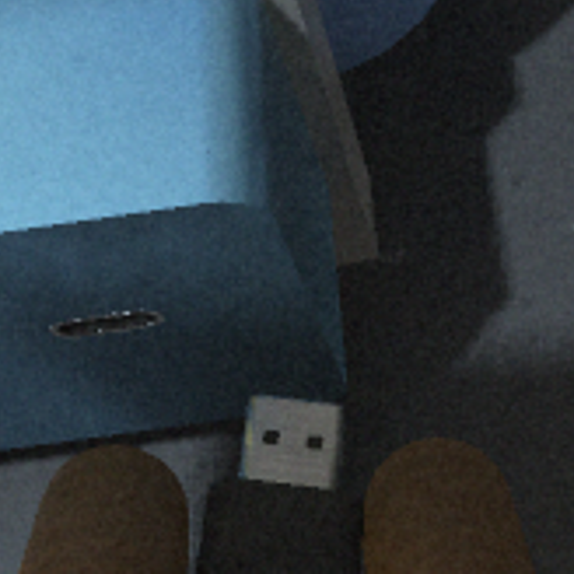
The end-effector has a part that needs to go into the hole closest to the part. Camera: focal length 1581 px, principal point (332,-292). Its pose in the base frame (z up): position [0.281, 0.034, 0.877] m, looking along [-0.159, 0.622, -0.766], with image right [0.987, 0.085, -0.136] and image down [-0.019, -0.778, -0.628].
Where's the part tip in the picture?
(297,401)
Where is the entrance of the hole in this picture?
(106,323)
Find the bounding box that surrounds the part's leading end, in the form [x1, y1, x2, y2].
[249, 393, 345, 410]
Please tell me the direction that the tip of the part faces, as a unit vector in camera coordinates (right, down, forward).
[0.10, -0.78, 0.61]
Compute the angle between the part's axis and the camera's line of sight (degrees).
76°
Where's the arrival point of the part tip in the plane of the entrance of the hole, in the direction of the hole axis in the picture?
(290,305)
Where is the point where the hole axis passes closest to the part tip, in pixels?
(106,420)
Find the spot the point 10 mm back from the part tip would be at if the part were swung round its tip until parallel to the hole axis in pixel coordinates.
(306,530)
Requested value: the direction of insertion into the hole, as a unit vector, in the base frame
[-0.18, 0.98, 0.00]
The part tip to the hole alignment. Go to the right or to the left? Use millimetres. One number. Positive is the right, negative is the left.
-16
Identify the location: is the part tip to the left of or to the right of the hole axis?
right
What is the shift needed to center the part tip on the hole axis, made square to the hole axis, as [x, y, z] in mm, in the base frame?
[-15.8, -2.8, 1.9]
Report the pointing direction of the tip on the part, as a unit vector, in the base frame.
[0.02, 1.00, 0.01]
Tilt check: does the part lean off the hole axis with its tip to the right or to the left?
right
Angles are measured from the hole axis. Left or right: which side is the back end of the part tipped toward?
Left
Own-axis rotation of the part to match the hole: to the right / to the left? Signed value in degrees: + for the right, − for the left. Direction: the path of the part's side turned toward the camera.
-10
